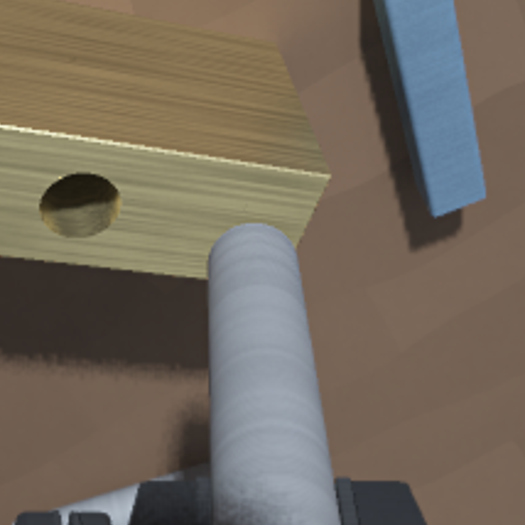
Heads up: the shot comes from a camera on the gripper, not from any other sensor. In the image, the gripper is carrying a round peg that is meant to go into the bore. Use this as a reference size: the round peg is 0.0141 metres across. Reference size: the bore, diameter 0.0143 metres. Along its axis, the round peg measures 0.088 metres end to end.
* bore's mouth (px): (80, 206)
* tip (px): (252, 265)
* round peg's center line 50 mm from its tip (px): (267, 439)
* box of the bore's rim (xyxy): [39, 173, 120, 238]
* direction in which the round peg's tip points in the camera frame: [0.00, -0.56, 0.83]
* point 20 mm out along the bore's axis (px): (97, 284)
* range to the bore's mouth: 21.7 cm
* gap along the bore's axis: 30.8 mm
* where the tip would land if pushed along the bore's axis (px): (211, 144)
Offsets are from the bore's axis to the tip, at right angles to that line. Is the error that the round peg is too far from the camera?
No
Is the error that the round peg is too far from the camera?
No
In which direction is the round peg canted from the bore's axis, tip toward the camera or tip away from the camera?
away
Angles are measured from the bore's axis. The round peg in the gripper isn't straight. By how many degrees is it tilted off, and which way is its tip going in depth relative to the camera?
20°, tip away from the camera
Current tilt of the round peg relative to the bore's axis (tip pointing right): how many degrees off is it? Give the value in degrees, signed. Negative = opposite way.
7
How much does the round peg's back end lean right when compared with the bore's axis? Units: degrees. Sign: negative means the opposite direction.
-7
